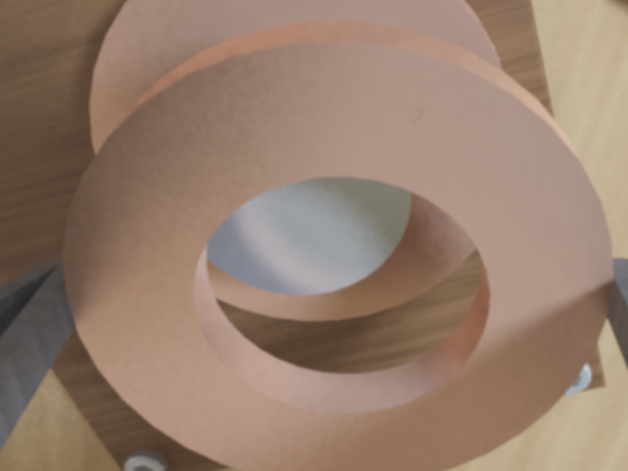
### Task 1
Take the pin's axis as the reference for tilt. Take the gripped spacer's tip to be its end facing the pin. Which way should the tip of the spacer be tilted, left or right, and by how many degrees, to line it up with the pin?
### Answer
Right, 2 degrees

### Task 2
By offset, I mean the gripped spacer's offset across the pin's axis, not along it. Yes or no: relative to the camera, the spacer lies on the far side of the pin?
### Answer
Yes

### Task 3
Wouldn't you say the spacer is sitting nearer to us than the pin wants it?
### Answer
No

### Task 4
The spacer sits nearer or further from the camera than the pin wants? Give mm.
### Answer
Further, 3.3 mm.

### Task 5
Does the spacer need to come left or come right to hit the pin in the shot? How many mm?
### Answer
Left, 6.8 mm

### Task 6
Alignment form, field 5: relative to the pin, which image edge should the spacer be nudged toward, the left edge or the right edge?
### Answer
Left edge
